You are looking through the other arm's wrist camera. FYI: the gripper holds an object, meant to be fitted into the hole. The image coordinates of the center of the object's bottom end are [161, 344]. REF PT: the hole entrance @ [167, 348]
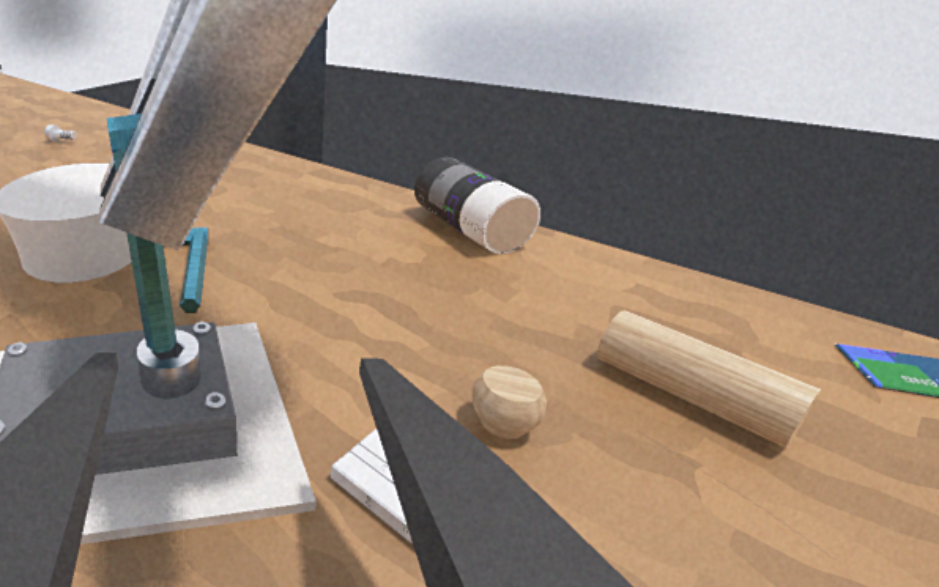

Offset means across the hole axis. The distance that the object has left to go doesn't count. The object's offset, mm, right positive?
-2 mm
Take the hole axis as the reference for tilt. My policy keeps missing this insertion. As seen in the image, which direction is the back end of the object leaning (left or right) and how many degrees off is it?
Left, 2 degrees
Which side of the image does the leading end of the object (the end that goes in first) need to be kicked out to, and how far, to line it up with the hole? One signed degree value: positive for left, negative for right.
2°
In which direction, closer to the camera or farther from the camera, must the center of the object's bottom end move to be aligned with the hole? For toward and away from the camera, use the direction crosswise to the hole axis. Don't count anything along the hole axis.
farther
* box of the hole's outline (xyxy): [152, 339, 183, 358]
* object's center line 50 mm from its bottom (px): [138, 199]
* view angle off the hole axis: 52°
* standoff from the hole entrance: 3 mm
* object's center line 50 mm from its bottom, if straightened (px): [146, 198]
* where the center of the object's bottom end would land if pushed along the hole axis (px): [162, 352]
